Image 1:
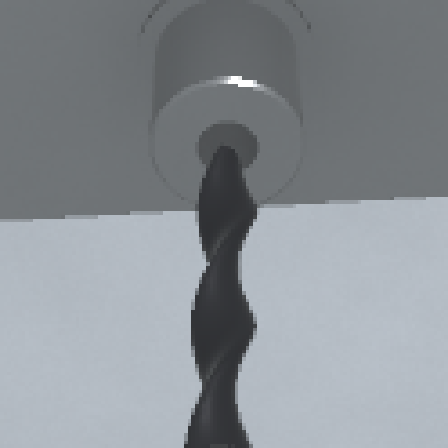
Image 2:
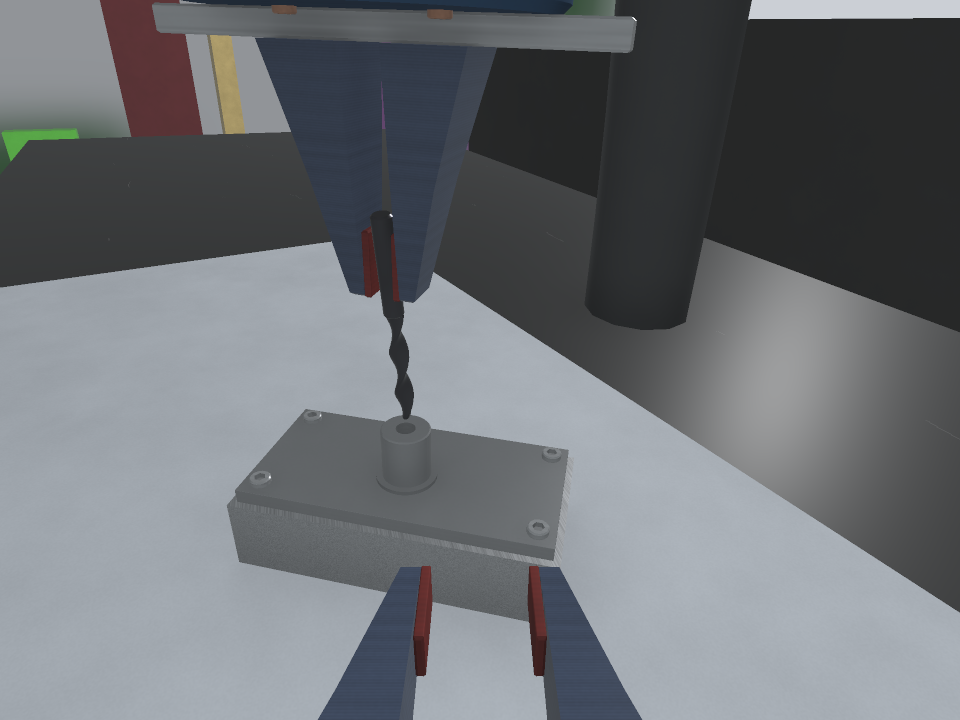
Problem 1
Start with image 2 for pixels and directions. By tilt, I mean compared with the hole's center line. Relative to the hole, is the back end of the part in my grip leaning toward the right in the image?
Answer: No

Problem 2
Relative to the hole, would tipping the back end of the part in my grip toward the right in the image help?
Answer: Yes

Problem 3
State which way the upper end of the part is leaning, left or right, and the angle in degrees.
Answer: Left, 4.4 degrees

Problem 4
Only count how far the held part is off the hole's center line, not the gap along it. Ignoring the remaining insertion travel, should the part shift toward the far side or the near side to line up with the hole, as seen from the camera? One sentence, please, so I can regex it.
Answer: It should shift toward the near side.

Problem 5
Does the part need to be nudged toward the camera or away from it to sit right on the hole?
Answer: Toward it

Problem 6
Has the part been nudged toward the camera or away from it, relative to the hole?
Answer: Away from it

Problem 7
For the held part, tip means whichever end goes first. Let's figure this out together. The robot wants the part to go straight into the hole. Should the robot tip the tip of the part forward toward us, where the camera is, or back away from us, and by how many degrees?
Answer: Forward toward us, 5.9 degrees.

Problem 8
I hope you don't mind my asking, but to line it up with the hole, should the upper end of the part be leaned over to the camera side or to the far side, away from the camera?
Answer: Far side
